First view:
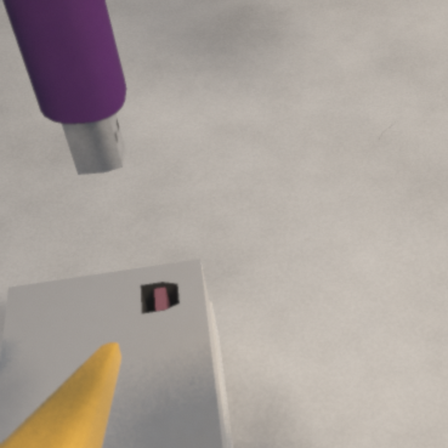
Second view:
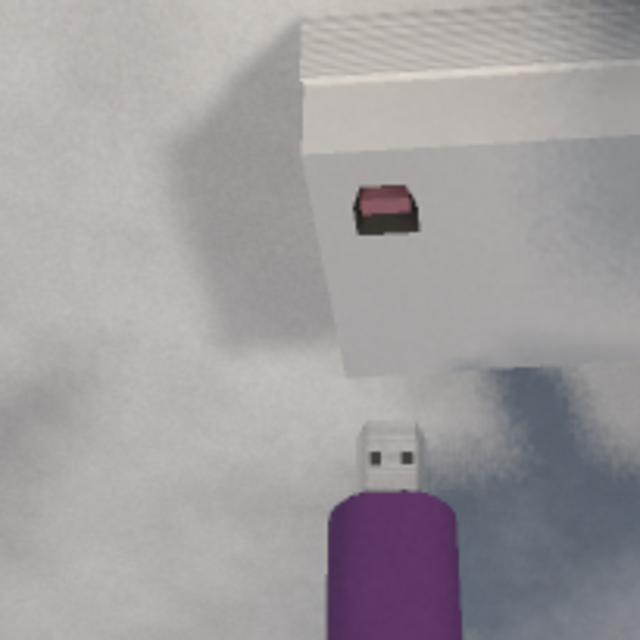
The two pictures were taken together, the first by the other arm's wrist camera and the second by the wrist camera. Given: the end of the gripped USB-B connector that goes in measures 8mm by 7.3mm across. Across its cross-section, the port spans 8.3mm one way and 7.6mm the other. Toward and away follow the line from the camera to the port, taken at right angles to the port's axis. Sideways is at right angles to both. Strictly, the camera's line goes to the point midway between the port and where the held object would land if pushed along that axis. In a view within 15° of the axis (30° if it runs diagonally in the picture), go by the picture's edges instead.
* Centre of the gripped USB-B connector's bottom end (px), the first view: (102, 159)
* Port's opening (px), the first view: (159, 296)
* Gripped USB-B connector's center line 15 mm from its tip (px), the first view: (80, 84)
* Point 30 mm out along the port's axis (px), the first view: (128, 181)
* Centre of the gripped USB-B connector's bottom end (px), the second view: (391, 440)
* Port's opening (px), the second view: (385, 210)
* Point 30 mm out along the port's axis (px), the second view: (388, 386)
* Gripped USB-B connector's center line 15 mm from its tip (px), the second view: (393, 546)
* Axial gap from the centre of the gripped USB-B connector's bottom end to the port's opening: 35.3 mm
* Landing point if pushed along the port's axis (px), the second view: (387, 231)
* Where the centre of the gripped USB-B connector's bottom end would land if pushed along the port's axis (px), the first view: (143, 298)
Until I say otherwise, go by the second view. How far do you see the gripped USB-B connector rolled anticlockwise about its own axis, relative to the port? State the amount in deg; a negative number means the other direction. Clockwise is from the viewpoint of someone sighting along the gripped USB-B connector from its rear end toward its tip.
-4.9
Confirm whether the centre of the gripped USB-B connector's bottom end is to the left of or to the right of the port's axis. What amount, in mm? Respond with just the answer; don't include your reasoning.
0.2 mm right
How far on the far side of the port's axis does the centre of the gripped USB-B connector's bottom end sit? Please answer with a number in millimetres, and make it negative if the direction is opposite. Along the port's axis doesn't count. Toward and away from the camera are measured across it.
3.3
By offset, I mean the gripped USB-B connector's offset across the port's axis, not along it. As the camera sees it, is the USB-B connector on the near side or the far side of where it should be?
the far side
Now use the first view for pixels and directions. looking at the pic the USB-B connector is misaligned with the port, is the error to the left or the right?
to the left
